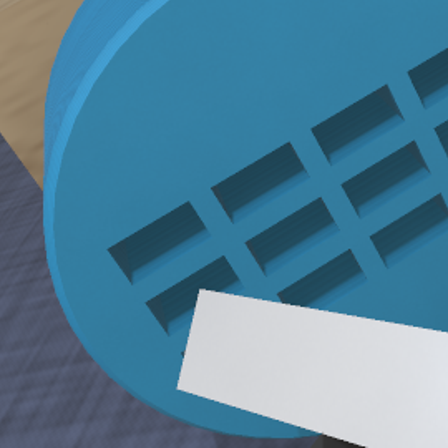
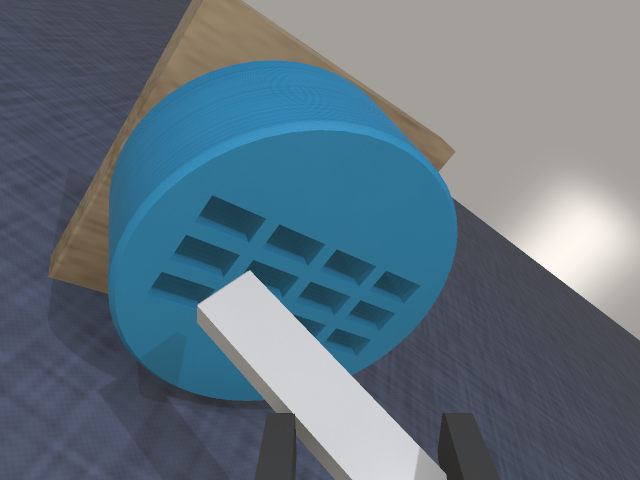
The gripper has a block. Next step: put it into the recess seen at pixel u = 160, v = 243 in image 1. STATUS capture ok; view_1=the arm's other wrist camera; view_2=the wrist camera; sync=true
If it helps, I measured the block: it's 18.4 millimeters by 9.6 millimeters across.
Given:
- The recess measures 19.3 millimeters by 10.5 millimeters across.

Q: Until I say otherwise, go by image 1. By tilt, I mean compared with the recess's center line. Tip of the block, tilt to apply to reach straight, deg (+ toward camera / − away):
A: 13°

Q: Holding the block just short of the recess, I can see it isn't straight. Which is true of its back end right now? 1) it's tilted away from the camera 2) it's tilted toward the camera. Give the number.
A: 2

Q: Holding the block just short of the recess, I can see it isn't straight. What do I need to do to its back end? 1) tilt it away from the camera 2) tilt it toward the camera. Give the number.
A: 1

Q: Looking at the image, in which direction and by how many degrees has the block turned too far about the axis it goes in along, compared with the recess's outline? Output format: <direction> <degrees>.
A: counterclockwise 35

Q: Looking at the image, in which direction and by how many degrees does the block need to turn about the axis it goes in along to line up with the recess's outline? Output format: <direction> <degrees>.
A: clockwise 35

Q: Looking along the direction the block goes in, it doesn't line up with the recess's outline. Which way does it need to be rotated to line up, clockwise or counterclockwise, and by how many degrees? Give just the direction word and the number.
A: clockwise 35

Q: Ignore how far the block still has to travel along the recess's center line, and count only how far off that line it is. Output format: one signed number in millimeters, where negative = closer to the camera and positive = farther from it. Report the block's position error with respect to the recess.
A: 12

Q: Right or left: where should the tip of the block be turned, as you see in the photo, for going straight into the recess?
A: right

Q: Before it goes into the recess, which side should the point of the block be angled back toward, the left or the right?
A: It should be angled back toward the right.

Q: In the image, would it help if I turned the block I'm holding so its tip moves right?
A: Yes

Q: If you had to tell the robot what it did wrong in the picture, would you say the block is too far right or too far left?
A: I'd say it's too far right.

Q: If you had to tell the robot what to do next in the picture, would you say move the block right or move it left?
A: I'd say move it left.

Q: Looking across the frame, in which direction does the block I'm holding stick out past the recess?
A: To the right.
